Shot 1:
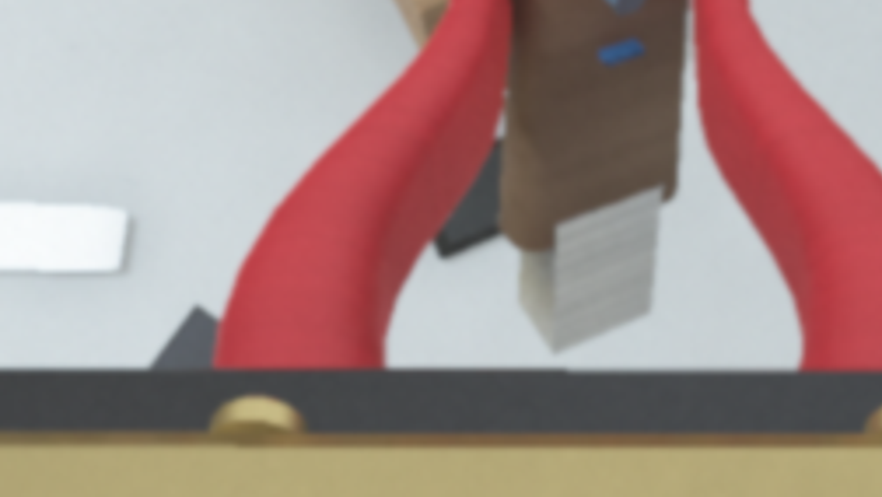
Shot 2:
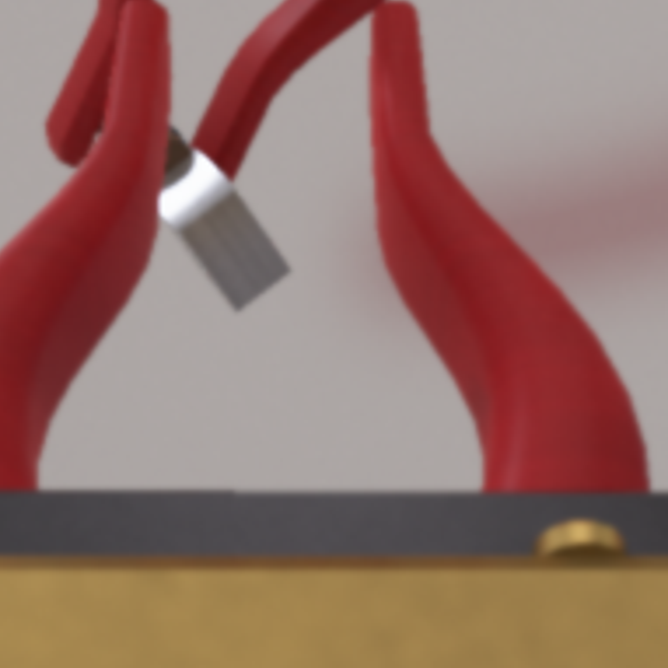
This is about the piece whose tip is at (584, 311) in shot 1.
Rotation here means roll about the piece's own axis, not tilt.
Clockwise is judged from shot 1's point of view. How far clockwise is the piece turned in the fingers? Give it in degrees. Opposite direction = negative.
-31

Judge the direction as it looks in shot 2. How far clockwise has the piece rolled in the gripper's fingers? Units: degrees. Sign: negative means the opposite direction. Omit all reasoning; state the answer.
+31
